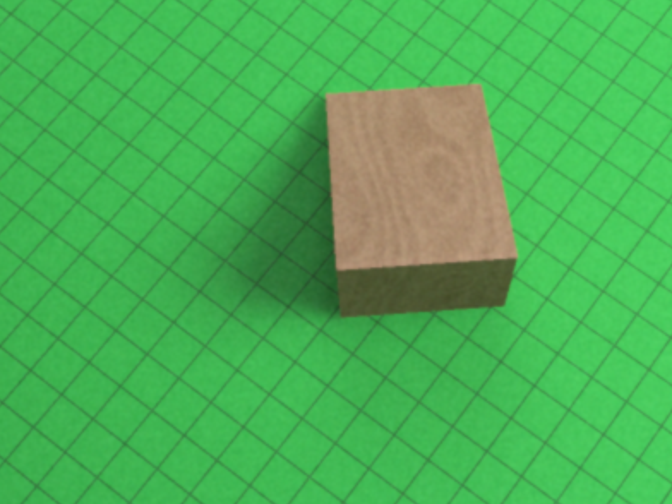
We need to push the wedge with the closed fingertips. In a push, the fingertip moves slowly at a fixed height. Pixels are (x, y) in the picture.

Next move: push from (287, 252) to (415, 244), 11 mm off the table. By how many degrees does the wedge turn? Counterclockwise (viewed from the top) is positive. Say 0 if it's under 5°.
16
